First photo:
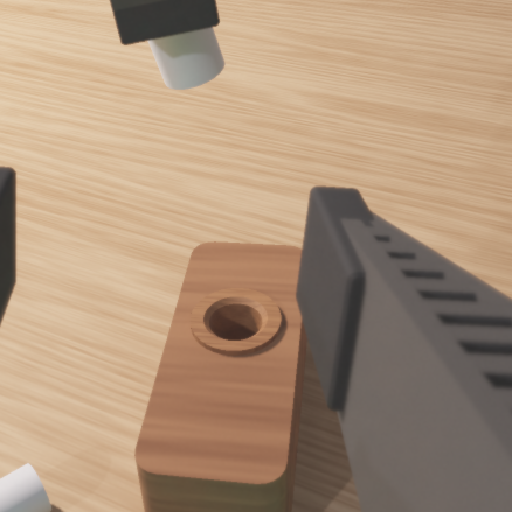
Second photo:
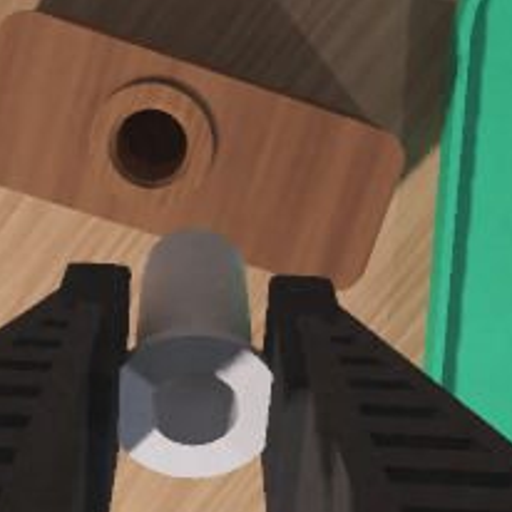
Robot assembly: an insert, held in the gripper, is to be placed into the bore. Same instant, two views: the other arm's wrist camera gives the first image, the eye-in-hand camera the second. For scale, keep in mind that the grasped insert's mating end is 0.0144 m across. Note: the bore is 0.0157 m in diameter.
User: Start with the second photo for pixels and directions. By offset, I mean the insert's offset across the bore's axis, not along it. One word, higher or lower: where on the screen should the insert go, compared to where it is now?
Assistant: higher

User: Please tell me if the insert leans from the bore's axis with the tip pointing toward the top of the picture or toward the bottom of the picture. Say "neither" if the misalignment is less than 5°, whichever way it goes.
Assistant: up

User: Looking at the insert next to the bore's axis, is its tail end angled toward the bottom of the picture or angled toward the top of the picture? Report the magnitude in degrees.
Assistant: 14° down
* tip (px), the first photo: (194,72)
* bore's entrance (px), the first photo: (235,317)
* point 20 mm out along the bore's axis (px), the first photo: (232,265)
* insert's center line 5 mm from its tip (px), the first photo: (187,53)
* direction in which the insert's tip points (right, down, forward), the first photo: [0.31, 0.77, 0.55]
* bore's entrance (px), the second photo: (151,145)
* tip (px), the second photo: (194,274)
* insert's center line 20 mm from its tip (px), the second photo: (194,353)
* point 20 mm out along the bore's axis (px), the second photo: (146,158)
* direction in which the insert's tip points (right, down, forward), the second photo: [-0.05, -0.48, 0.88]
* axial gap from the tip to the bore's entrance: 85.2 mm
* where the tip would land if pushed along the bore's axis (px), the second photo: (194,178)
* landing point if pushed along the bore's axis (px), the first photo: (216,344)

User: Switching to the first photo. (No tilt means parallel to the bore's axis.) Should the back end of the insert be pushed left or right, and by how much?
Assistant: Right, 14°

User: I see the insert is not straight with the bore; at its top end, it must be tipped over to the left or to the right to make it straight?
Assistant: It must be tipped to the right.
